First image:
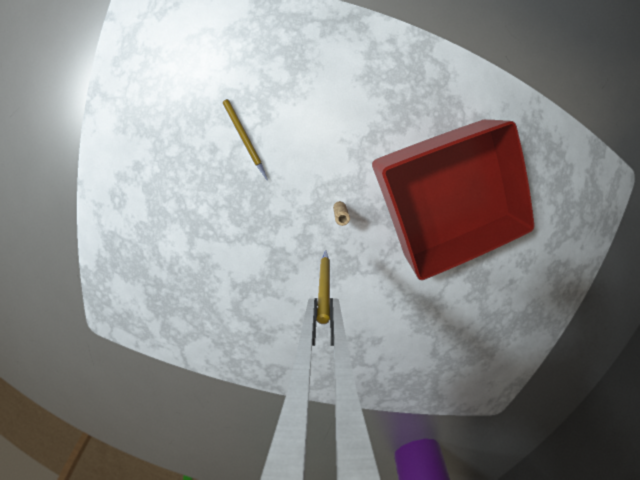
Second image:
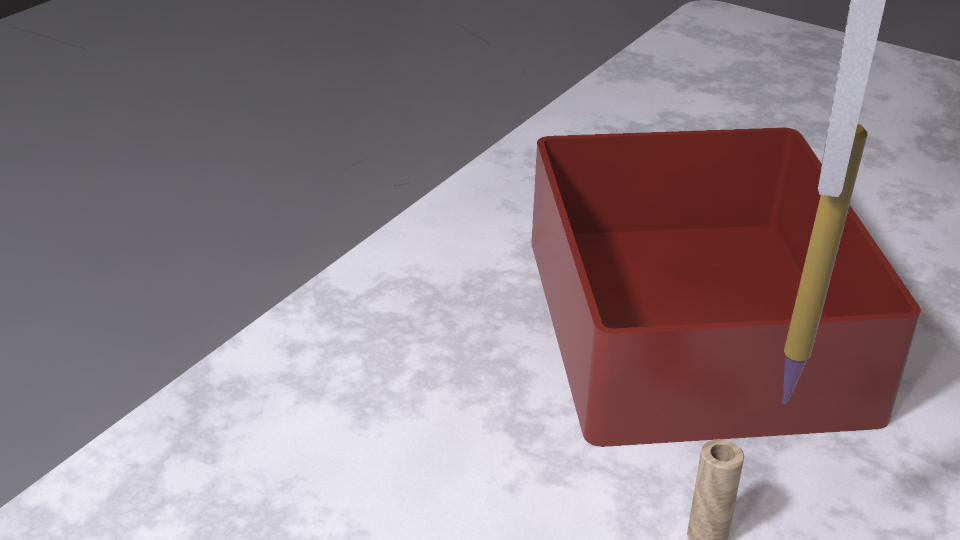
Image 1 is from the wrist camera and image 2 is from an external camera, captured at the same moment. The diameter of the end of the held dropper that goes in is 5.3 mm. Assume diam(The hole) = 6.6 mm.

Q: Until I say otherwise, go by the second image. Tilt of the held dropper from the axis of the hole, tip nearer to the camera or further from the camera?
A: Further
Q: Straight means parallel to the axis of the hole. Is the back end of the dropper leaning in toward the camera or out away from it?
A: toward
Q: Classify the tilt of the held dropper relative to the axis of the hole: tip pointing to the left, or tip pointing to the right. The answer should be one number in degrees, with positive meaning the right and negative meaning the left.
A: -1
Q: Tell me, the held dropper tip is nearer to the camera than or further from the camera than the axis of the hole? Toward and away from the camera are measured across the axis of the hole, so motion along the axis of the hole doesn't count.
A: Nearer
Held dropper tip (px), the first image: [325, 250]
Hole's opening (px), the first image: [342, 218]
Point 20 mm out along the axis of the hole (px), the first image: [344, 227]
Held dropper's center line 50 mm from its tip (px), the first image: [324, 289]
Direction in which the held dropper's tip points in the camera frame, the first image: [0.03, -0.39, 0.92]
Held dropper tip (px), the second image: [784, 403]
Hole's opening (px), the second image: [722, 452]
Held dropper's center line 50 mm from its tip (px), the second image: [826, 235]
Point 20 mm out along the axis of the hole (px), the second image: [733, 396]
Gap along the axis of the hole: 32 mm
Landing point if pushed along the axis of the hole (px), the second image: [764, 497]
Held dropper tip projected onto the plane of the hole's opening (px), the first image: [324, 234]
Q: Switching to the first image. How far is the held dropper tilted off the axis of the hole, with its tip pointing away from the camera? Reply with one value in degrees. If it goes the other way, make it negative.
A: -1
